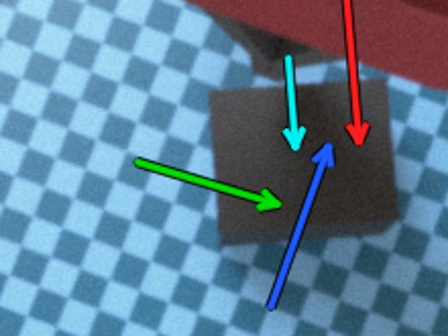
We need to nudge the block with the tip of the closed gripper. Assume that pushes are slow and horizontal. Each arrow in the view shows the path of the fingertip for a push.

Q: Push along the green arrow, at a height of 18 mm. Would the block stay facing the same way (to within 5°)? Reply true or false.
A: false
